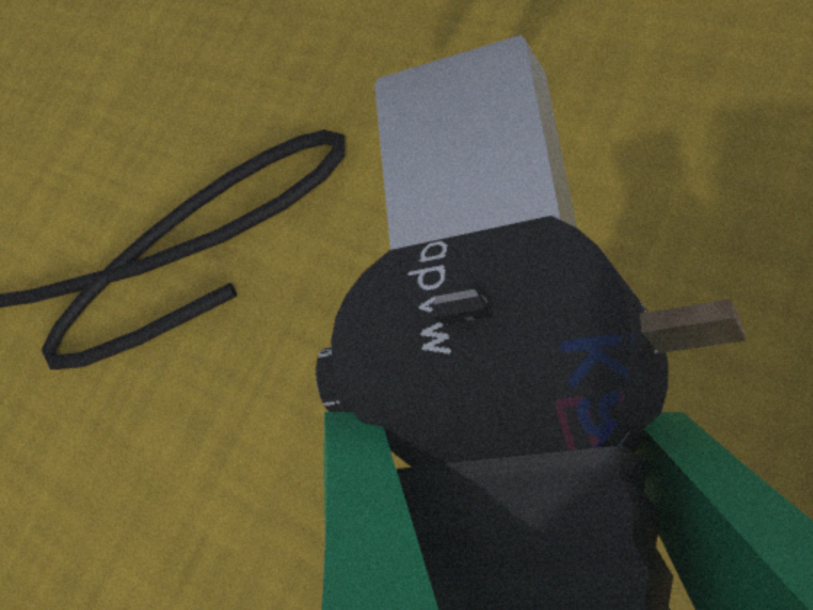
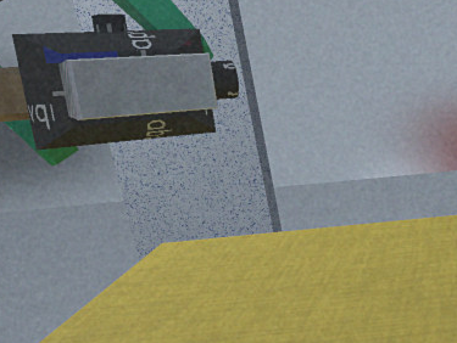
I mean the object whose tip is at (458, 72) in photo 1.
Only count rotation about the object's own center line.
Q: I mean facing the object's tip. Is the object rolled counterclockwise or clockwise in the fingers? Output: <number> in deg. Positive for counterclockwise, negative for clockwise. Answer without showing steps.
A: -30.7
